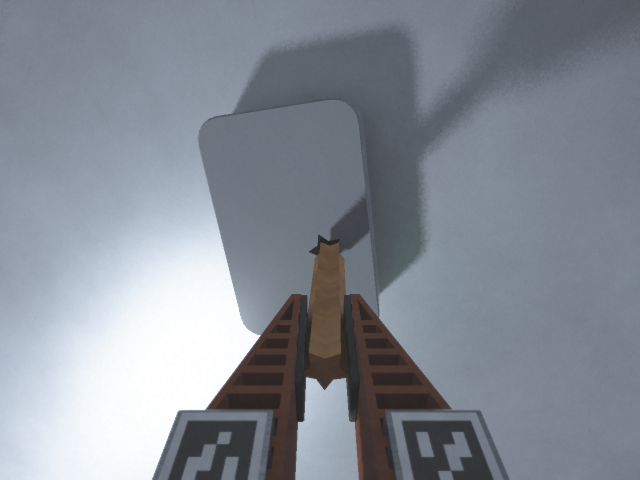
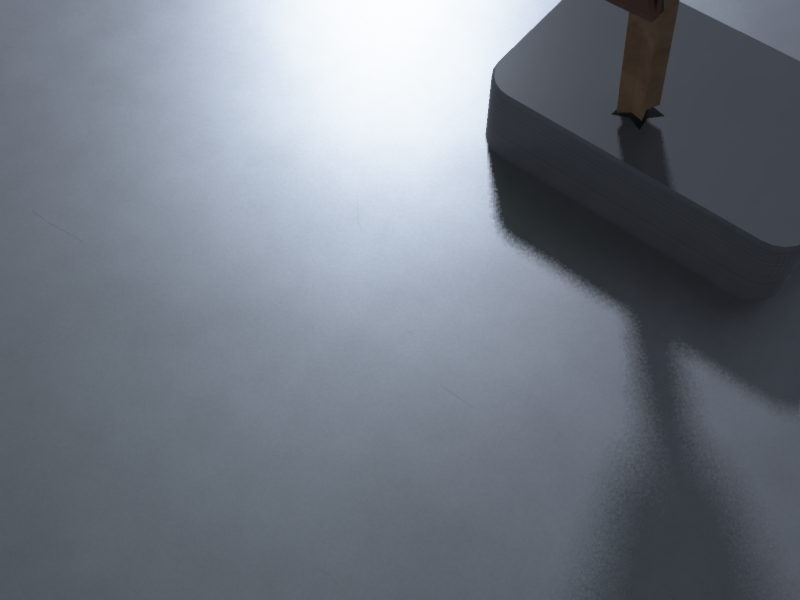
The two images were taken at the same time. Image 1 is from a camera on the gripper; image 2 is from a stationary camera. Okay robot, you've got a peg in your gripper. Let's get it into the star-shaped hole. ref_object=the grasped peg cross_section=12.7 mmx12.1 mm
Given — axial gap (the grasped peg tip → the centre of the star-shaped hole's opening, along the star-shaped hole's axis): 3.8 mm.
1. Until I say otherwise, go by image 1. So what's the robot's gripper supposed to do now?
Swing the peg's tail end 7° left, pivoting on its leading end. Roll it 10° clockwise, as seen from its tail end. Move the peg 1.7 mm left and 0.7 mm farther from the camera. Then push it straight in.
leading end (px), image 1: (329, 253)
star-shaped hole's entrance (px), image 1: (326, 250)
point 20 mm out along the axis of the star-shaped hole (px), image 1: (319, 269)
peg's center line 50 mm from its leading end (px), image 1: (326, 323)
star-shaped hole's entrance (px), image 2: (637, 108)
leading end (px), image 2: (636, 103)
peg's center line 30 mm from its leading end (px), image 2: (647, 29)
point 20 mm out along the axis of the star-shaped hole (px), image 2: (652, 59)
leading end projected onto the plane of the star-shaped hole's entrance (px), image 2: (633, 112)
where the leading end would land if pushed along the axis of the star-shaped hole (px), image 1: (330, 250)
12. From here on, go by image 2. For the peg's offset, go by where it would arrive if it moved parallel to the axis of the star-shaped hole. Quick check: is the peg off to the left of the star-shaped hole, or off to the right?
It's off to the left.
